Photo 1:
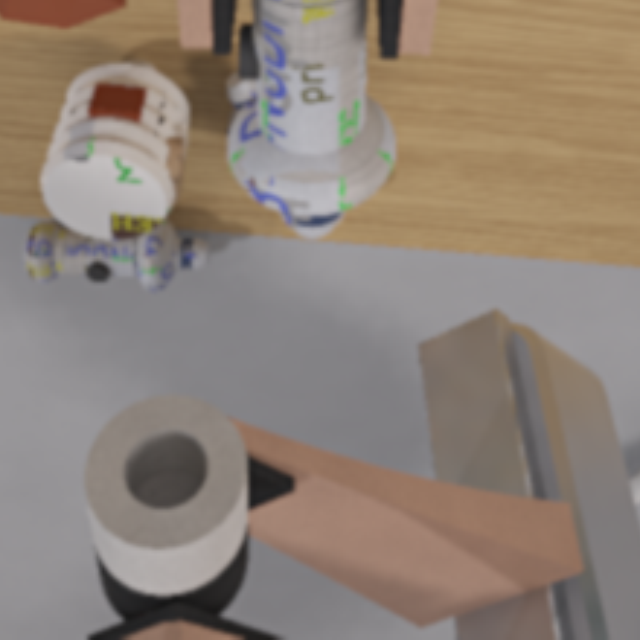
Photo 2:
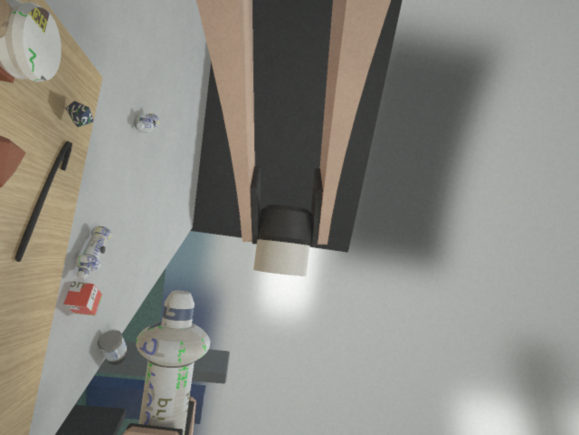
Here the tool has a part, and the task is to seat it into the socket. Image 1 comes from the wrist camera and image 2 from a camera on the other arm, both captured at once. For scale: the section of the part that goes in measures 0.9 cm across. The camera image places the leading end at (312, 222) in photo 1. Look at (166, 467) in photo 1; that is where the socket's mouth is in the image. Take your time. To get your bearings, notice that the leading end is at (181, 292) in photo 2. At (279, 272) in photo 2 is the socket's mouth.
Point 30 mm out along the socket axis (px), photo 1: (152, 316)
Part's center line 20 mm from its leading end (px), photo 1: (311, 119)
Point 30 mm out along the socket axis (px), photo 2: (269, 356)
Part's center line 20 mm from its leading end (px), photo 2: (172, 357)
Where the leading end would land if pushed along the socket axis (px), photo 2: (185, 264)
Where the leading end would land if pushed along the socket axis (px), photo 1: (311, 261)
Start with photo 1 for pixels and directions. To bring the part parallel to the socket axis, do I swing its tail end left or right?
Right
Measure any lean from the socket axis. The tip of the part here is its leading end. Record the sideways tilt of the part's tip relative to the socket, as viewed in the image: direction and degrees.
Right, 2.0°
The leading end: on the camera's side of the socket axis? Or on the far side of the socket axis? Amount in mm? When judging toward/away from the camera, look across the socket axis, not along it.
29.9 mm to the far side
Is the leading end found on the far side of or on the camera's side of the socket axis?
Far side
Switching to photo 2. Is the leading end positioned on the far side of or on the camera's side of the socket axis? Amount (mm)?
15.7 mm to the camera's side
